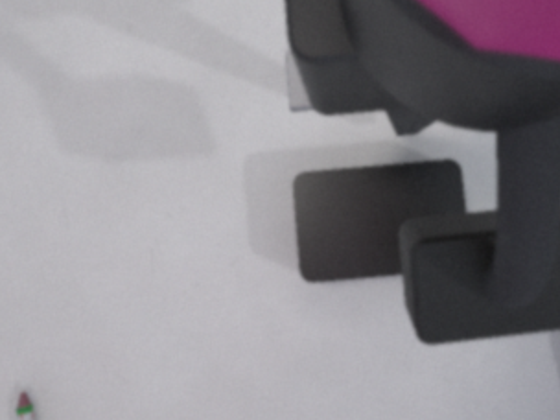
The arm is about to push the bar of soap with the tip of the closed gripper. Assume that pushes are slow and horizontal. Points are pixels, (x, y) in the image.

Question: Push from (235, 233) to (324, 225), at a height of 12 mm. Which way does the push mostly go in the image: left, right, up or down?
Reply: right

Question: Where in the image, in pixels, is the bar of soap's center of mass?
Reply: (380, 220)

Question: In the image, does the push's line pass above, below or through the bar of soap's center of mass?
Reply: Through it

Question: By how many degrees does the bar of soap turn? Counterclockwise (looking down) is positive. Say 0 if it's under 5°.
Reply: 0
